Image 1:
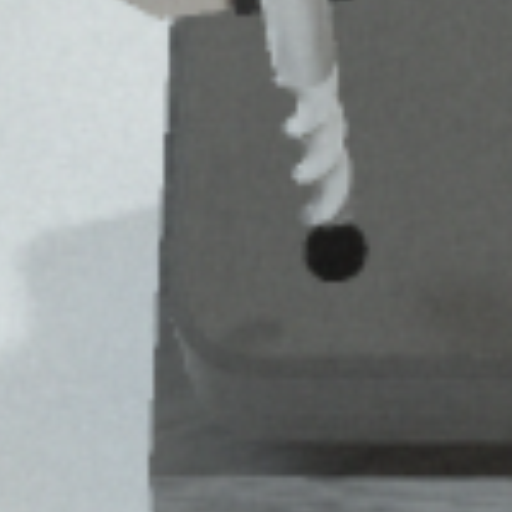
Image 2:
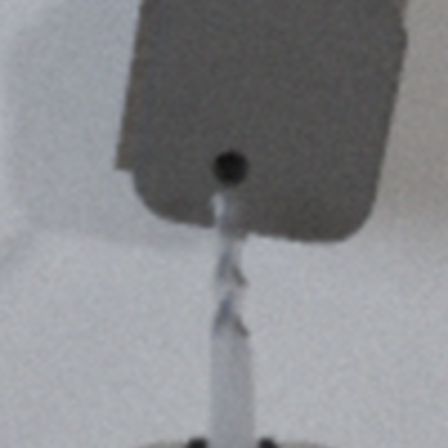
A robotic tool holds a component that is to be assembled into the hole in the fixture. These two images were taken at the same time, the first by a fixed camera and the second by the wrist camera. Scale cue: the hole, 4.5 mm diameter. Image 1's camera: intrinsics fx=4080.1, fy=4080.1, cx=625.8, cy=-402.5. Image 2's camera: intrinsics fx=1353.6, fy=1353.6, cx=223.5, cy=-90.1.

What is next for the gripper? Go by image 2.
It's lined up and straight, so guide it straight in.
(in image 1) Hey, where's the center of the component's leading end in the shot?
(328, 214)
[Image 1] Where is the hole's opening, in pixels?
(335, 250)
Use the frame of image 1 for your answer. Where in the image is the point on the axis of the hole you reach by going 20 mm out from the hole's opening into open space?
(322, 164)
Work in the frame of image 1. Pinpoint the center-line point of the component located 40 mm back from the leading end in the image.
(297, 17)
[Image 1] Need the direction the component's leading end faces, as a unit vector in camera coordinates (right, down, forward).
[-0.02, 0.43, 0.90]
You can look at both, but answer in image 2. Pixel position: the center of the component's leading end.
(230, 200)
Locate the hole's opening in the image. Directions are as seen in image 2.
(230, 168)
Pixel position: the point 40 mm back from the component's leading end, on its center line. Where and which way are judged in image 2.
(232, 400)
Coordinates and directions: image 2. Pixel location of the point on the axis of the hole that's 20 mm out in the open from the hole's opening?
(231, 244)
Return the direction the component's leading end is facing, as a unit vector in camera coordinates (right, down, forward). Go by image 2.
[0.00, -0.22, 0.98]
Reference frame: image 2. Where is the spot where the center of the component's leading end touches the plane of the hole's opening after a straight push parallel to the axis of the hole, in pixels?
(230, 168)
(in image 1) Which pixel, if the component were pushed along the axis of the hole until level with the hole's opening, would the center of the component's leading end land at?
(334, 251)
